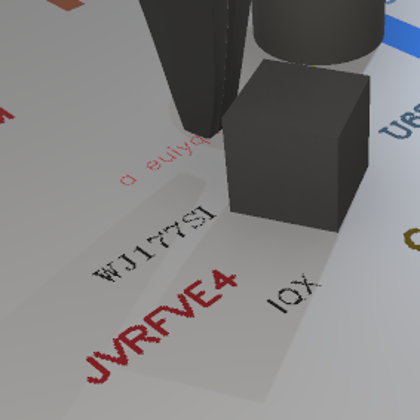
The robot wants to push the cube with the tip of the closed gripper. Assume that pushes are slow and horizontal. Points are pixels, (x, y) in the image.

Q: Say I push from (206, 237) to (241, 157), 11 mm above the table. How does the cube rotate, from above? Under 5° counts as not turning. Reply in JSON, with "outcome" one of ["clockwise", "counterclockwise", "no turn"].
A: {"outcome": "clockwise"}
